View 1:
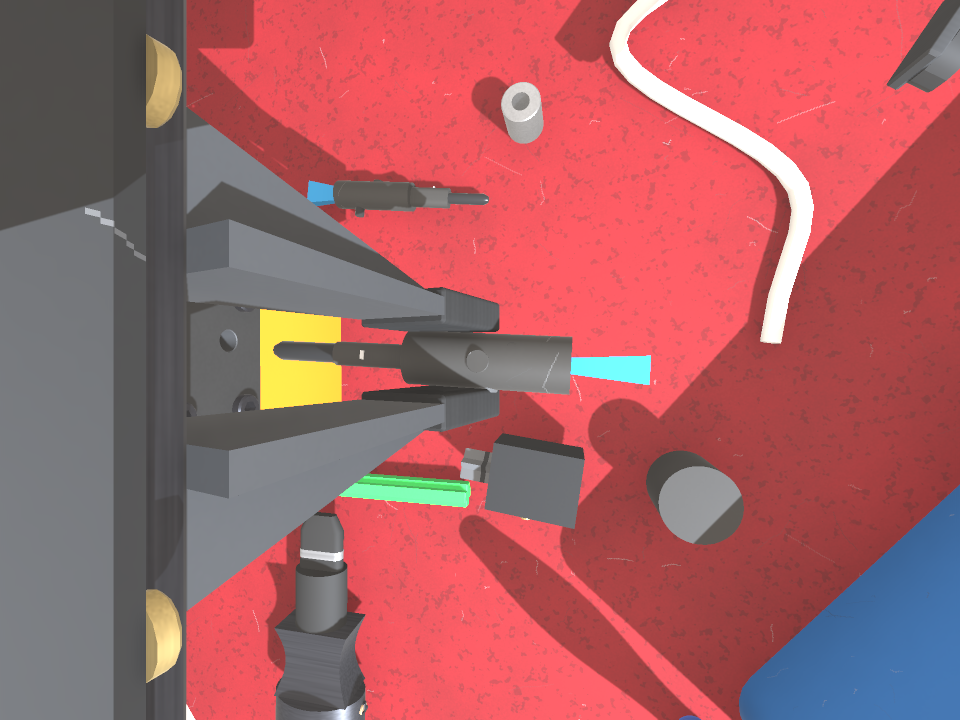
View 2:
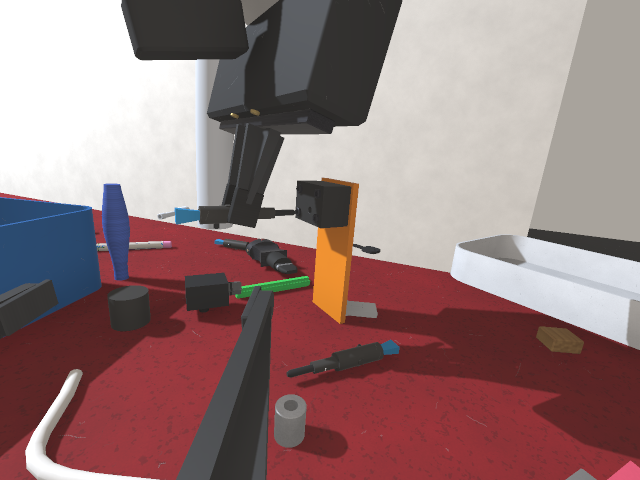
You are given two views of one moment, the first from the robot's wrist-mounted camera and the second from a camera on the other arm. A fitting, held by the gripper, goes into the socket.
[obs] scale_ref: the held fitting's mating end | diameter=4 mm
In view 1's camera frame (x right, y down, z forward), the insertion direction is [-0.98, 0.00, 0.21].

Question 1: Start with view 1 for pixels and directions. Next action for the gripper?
Swing the fitting's rear end 3 deg toward the top of the picture, pivoting on its tip. Move the fitting 2.0 mm toward the top of the picture and 1.5 mm toward the viewer. Then push it straight in.

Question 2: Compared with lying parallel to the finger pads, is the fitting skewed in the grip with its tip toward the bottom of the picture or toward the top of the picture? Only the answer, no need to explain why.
Up
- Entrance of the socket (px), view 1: [228, 340]
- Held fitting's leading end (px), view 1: [277, 349]
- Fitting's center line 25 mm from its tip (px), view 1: [387, 355]
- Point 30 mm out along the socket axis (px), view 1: [358, 339]
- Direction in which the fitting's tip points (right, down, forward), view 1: [-0.98, -0.05, 0.21]
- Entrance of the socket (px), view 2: [309, 210]
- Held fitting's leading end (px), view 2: [294, 212]
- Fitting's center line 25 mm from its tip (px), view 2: [259, 213]
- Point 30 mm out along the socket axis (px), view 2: [269, 211]
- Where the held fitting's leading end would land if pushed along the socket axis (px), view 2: [308, 211]
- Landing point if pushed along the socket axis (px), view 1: [234, 350]

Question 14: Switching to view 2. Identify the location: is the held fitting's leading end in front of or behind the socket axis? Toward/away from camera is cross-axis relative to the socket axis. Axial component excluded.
Behind

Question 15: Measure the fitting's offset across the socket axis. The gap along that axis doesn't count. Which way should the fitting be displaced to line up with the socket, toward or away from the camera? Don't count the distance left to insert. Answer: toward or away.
toward
